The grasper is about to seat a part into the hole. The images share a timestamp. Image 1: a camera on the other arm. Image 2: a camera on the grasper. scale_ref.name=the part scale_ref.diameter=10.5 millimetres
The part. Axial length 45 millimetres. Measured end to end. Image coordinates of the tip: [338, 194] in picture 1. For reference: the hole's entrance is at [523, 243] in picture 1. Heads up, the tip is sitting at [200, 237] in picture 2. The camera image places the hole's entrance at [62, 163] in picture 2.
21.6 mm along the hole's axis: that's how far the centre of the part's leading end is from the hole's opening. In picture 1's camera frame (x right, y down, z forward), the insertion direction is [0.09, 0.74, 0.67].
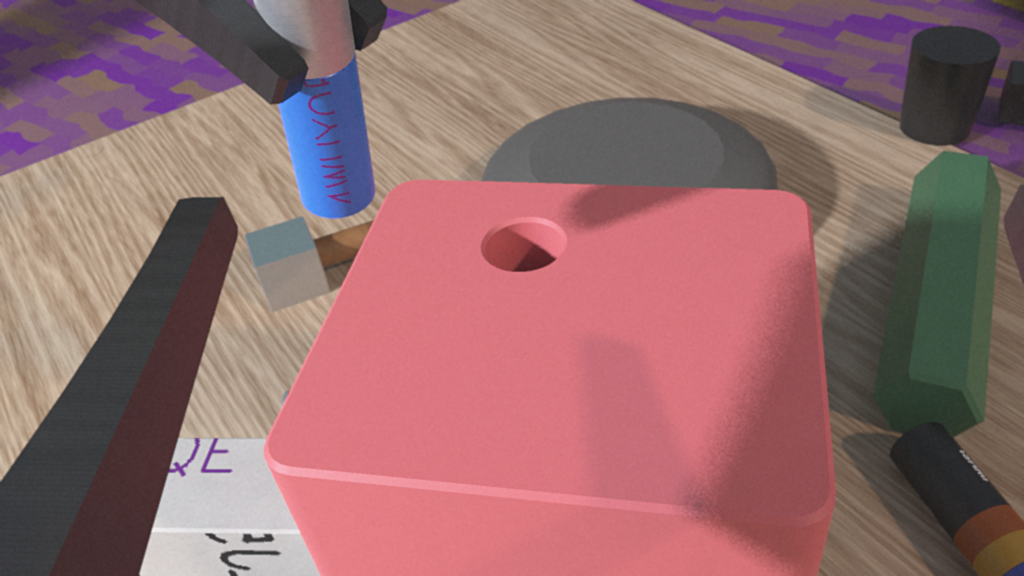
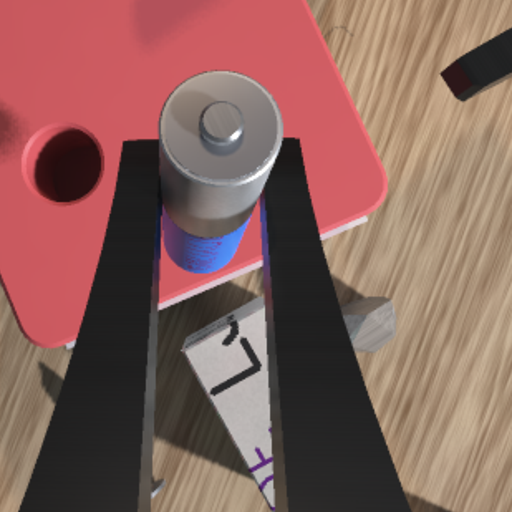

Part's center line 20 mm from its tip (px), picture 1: [316, 78]
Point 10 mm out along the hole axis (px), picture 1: [517, 195]
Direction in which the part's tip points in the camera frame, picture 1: [-0.02, 0.64, 0.77]
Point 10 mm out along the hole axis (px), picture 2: [50, 155]
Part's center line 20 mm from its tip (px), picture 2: [207, 200]
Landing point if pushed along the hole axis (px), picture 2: [202, 241]
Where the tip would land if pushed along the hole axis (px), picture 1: [370, 304]
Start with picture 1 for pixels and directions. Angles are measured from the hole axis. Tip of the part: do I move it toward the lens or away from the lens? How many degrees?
Toward the lens, 9°
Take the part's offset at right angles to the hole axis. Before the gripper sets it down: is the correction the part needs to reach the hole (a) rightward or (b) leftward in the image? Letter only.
a
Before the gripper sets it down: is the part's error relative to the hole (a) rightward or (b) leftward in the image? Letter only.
b
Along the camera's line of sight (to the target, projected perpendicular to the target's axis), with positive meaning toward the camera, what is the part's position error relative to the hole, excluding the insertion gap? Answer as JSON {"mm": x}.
{"mm": 7.4}
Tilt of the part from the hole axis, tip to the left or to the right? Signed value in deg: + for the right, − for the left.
-5
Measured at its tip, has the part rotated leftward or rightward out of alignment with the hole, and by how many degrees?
Leftward, 5°
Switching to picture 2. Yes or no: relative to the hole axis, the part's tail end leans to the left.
No
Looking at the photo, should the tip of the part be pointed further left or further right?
It should be pointed further right.
